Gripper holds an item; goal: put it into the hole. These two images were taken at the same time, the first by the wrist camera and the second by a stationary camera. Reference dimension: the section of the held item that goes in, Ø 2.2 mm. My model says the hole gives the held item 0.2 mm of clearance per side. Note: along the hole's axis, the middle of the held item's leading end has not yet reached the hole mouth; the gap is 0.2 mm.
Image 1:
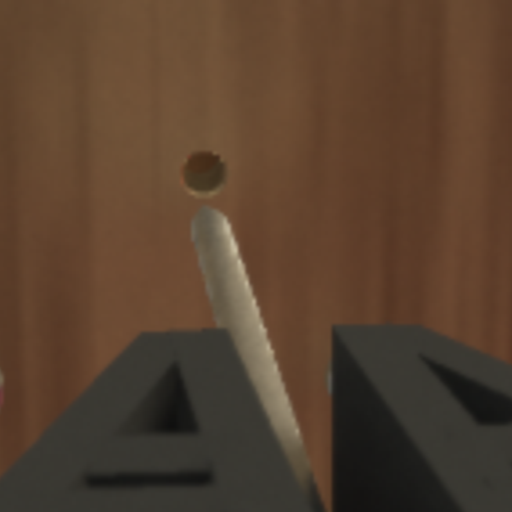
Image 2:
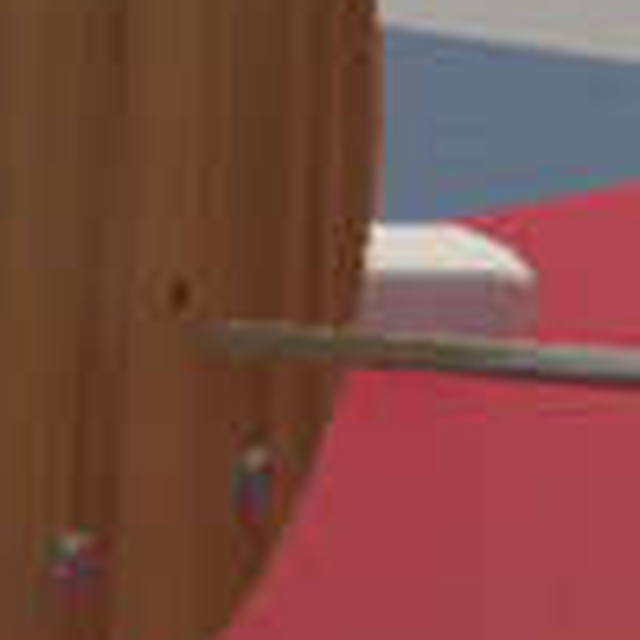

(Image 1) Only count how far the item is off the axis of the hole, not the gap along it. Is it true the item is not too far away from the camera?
No
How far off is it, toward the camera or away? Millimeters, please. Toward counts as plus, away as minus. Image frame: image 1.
-2.0 mm
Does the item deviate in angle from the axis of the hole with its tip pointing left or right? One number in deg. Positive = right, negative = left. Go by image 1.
-1
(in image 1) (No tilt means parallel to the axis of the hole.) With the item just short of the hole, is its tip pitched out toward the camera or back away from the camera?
Back away from the camera
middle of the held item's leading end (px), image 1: [203, 207]
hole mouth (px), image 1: [204, 174]
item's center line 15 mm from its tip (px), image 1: [235, 310]
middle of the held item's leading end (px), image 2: [182, 334]
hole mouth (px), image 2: [181, 300]
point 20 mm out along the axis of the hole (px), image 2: [503, 350]
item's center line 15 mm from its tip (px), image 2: [420, 354]
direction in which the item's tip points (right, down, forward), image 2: [-0.78, -0.03, 0.63]
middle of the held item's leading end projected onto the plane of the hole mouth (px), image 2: [179, 334]
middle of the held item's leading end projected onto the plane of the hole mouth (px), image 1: [203, 206]
